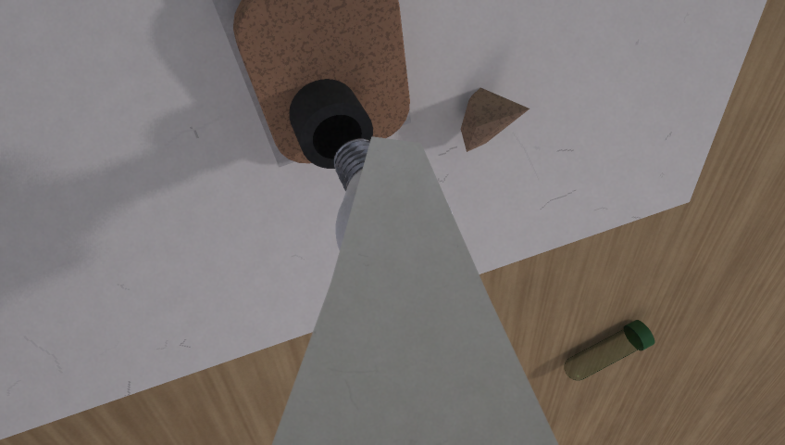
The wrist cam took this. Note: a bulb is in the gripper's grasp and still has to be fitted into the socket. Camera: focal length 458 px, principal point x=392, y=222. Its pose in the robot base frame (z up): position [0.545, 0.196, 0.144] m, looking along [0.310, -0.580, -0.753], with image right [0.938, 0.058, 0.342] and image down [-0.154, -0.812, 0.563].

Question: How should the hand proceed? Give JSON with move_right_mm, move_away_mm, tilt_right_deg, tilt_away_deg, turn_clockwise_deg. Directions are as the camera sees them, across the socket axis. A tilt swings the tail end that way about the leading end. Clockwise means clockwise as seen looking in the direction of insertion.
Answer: {"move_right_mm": -1.8, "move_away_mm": -4.8, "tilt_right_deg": 0, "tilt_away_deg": 0, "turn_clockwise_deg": 0}
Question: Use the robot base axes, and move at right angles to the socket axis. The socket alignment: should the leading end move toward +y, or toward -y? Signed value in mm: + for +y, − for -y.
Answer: 3.5
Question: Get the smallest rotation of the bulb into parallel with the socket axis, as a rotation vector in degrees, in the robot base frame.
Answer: [0, 0, 0]
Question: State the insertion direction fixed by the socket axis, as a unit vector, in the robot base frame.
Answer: [-0.03, 0.12, -0.99]
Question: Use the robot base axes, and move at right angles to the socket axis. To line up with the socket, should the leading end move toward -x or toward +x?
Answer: -x
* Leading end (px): x=355, y=158
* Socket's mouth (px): x=337, y=137
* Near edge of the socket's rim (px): x=327, y=118
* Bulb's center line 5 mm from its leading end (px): x=361, y=167
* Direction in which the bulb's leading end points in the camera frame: [-0.36, -0.65, 0.67]
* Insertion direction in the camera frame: [-0.36, -0.65, 0.67]
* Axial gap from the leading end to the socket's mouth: 6.3 mm
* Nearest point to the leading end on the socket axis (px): x=343, y=149
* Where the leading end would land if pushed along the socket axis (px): x=349, y=146
